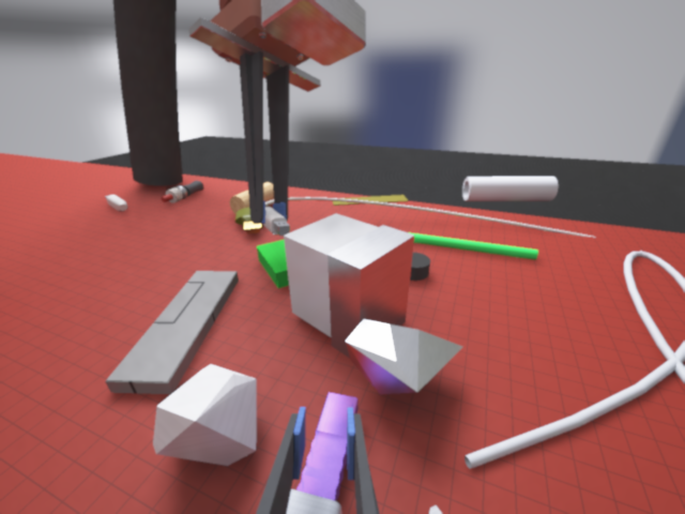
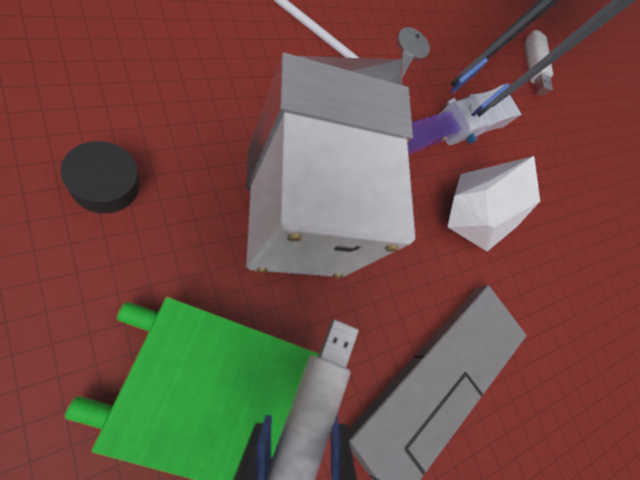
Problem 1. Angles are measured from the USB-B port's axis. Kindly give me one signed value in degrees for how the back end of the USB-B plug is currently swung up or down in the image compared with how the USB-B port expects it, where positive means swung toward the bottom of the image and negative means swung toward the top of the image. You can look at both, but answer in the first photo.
-7°

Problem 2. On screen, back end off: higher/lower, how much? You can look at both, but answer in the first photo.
Higher, 7°

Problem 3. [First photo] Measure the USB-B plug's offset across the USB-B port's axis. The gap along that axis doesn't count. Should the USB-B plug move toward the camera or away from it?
toward

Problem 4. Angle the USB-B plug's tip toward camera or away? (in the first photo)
away

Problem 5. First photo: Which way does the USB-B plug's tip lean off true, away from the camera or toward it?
Toward

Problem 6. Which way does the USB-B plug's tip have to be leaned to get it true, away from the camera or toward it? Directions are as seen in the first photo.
Away

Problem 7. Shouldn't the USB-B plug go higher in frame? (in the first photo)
No

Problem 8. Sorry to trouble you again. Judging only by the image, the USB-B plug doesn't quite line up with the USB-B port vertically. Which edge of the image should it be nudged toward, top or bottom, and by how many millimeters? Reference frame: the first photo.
Bottom, 1.6 mm
